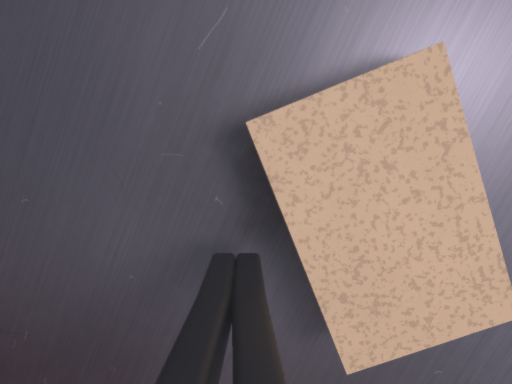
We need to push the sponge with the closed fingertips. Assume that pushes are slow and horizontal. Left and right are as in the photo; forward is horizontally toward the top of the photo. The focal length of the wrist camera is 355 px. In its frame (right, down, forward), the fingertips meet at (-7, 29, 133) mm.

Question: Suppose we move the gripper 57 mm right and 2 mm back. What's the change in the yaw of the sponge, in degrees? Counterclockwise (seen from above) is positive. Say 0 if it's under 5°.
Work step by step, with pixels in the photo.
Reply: The push goes from (236, 268) to (388, 274).
In the photo, it goes mostly right.
The center of mass is at (377, 214). Projected to the push's height, it's at (383, 219).
The push's line passes below the center of mass.
Pushing right, below the center of mass, turns it counterclockwise.
Answer: 31
